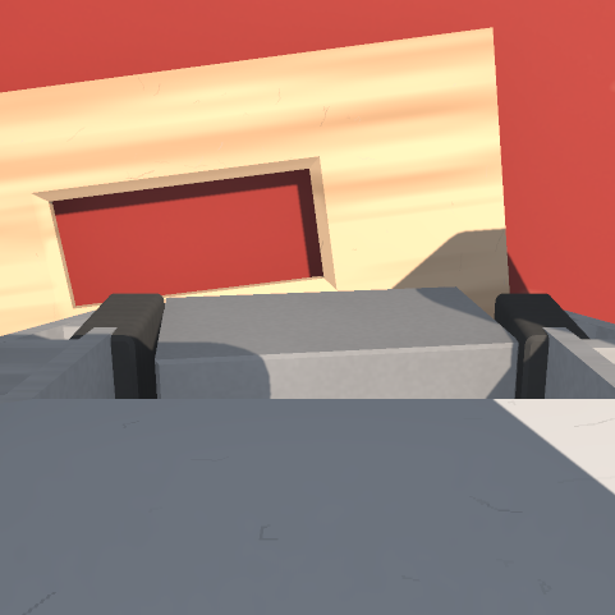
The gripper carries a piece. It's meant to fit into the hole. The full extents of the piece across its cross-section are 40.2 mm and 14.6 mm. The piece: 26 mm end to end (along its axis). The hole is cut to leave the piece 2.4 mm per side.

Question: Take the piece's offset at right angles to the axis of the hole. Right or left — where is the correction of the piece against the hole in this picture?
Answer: Left

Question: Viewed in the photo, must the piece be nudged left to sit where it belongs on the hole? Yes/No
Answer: Yes

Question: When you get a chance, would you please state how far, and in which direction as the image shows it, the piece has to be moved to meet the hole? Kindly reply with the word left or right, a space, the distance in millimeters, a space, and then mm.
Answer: left 22 mm

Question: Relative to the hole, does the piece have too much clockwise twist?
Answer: Yes.

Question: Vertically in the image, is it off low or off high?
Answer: Low

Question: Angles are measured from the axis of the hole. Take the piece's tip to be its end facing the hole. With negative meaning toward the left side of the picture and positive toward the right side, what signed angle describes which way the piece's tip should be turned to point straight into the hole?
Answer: +8°
